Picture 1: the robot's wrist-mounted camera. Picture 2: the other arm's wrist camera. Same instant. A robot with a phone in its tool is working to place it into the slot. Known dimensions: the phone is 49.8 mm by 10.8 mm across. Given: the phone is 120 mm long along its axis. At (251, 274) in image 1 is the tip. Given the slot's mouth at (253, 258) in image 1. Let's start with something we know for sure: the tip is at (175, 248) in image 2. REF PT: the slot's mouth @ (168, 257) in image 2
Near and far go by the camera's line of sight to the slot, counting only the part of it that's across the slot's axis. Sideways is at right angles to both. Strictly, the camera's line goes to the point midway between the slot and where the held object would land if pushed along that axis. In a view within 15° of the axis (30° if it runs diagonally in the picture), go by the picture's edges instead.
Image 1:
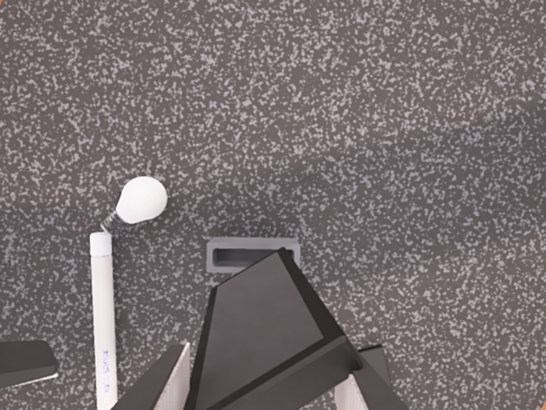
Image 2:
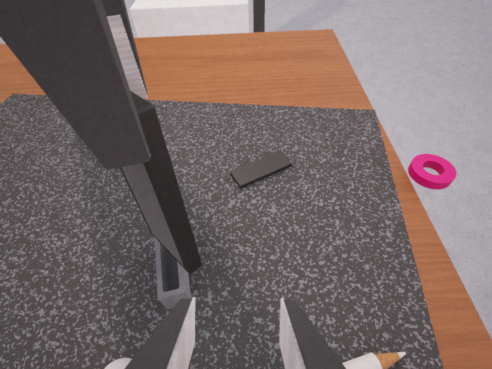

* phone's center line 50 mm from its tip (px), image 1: (256, 304)
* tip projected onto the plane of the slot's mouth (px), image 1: (252, 270)
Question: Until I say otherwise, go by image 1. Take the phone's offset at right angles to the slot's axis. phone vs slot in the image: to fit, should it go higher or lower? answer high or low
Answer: high
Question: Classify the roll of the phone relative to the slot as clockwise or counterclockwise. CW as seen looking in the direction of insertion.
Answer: counterclockwise
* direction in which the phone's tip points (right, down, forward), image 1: [-0.10, -0.07, 0.99]
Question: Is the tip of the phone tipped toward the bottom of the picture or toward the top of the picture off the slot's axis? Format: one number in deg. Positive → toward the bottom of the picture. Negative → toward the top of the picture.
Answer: -1
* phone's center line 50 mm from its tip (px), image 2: (156, 201)
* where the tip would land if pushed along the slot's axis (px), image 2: (178, 255)
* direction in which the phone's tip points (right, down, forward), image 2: [0.05, 0.71, 0.70]
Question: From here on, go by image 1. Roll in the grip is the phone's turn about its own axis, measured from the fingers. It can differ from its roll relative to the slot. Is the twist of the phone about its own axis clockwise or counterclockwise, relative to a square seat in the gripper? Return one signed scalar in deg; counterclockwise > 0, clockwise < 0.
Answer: 31
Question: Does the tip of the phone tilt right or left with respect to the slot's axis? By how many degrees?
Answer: left, 5°
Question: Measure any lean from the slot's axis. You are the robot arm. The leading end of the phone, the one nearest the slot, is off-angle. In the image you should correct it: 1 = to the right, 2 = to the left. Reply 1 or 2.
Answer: 1
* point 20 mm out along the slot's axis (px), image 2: (161, 244)
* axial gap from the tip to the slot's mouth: 11.1 mm
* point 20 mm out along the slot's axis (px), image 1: (252, 265)
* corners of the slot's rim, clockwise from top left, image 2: (159, 230), (173, 227), (179, 288), (162, 292)
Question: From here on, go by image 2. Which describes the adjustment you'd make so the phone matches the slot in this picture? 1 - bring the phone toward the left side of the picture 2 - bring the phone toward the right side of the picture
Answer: 1
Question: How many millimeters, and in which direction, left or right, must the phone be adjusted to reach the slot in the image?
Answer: 6.9 mm, left
